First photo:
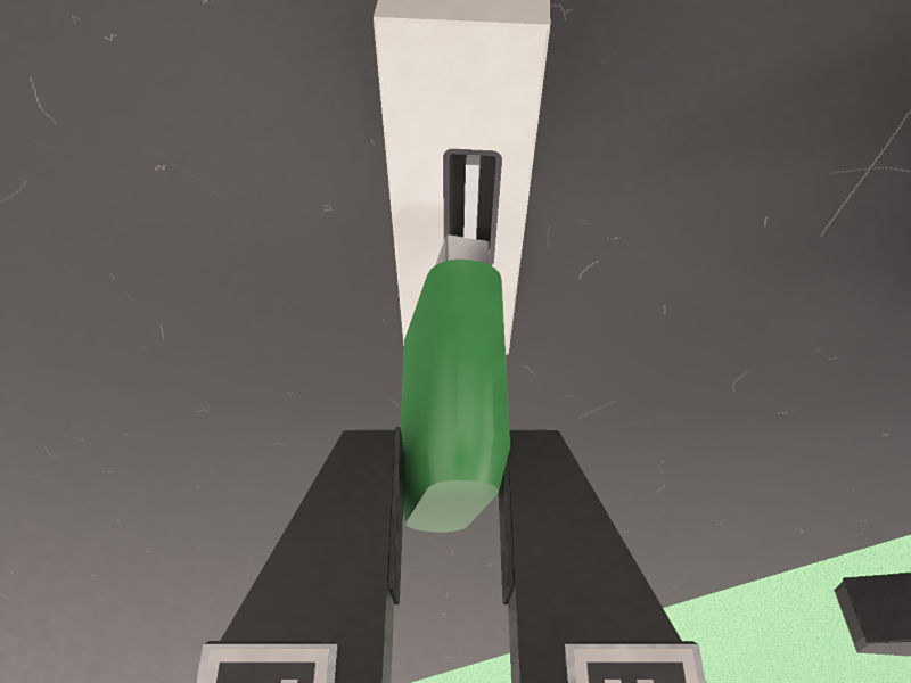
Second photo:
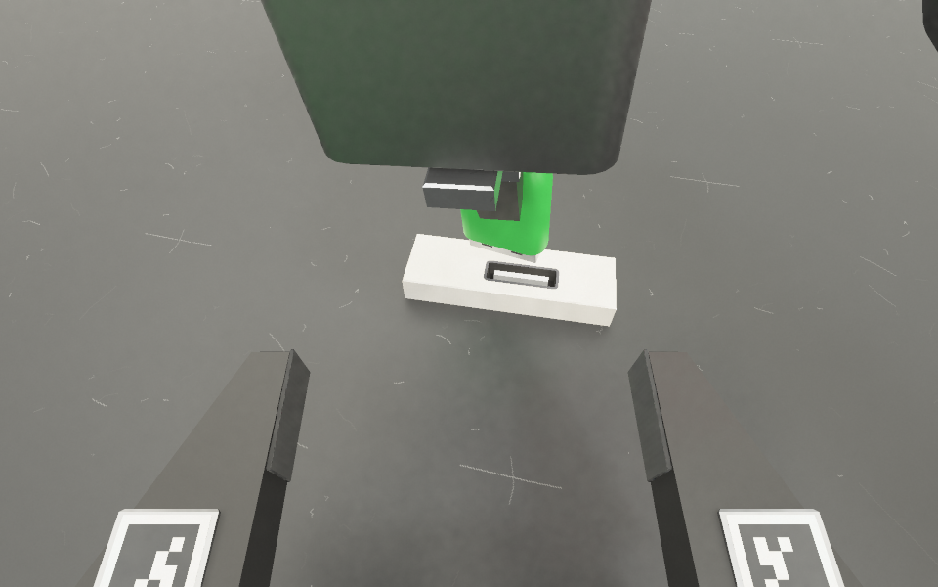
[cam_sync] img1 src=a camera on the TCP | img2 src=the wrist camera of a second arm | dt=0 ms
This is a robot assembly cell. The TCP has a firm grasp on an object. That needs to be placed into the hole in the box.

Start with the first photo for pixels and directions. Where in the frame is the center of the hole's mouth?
[470, 213]

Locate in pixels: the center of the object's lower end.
[449, 282]

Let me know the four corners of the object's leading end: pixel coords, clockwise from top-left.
[446, 233], [489, 240], [452, 323], [415, 318]

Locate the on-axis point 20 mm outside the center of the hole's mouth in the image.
[463, 293]

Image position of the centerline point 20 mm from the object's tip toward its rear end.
[449, 375]

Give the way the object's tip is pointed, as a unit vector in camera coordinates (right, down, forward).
[0.00, -0.86, 0.52]

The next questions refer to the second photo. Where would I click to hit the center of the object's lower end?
[505, 246]

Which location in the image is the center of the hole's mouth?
[521, 274]

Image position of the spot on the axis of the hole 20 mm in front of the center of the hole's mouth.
[526, 238]

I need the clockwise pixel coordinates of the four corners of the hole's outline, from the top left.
[488, 262], [556, 271], [555, 287], [485, 278]

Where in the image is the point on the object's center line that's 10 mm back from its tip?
[504, 229]

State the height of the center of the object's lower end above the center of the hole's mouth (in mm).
11

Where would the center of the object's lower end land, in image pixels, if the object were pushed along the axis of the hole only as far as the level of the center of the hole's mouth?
[504, 266]

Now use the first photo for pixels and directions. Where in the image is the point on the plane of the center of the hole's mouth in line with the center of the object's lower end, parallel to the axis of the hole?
[454, 240]

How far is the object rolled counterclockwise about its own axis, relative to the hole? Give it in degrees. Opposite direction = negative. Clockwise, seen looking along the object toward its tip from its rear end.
-14.0

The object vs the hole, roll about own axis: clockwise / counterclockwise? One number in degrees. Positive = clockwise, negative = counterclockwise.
14.0

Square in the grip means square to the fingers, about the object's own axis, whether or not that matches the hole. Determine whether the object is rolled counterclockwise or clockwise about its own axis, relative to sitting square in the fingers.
clockwise

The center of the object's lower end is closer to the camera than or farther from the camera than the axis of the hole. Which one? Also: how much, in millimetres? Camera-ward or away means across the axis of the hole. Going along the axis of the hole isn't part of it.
7 mm farther

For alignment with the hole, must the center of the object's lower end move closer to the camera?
yes

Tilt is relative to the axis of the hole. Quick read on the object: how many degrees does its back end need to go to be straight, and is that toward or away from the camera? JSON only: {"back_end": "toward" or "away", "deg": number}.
{"back_end": "toward", "deg": 4.2}

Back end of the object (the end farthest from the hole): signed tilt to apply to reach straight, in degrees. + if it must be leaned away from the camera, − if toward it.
-4.2°

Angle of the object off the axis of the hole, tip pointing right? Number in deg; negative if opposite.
-4.8

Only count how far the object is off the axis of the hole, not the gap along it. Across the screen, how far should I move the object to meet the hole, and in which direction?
3 mm to the right

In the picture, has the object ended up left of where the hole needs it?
Yes

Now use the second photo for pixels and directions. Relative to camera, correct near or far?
Near

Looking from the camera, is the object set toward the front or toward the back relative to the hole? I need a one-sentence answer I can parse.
It is set toward the back.
